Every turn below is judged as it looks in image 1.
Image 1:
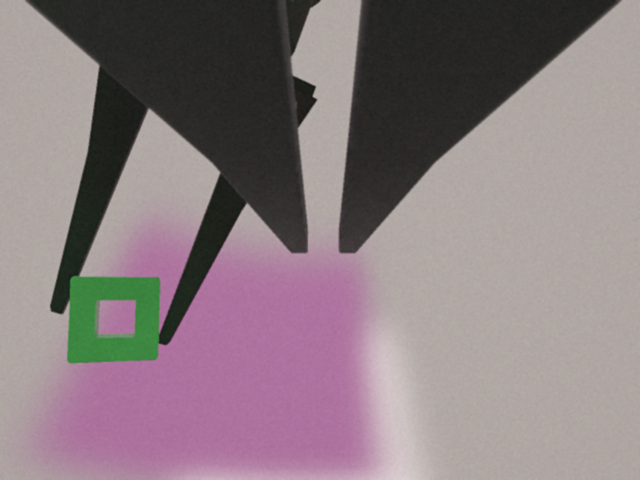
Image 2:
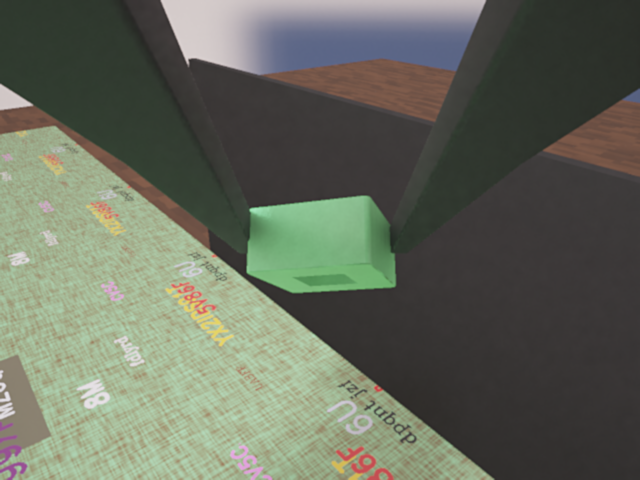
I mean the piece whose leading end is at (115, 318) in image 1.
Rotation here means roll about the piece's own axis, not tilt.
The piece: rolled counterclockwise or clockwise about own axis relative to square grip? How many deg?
counterclockwise, 18 degrees

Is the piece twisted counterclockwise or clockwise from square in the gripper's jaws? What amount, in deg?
counterclockwise, 18 degrees
